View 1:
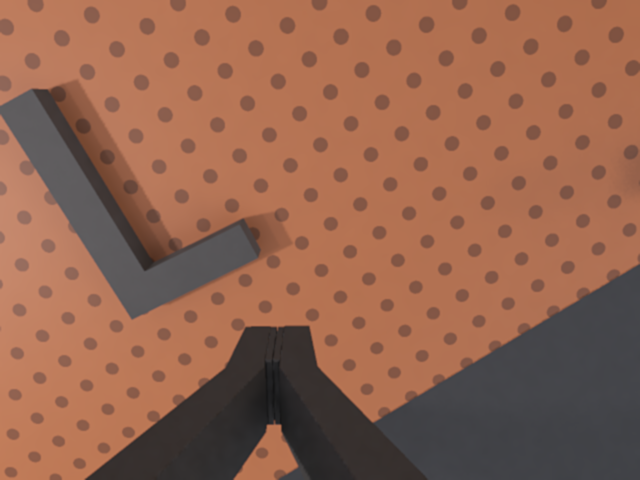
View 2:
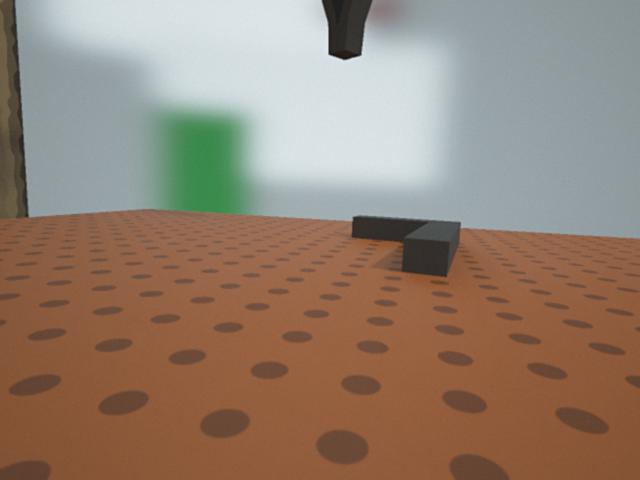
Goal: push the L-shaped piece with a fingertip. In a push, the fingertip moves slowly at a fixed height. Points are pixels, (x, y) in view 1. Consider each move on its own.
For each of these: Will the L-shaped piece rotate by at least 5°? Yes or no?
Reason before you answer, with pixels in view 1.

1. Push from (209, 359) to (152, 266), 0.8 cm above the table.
Center of mass: (127, 224)
The line of the push goes through the center of mass.
That leaves almost no lever to turn it.
Answer: No

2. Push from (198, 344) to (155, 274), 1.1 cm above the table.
Center of mass: (127, 224)
Looking along the push, its line passes 0.1 cm right of the center of mass.
That leaves almost no lever to turn it.
Answer: No
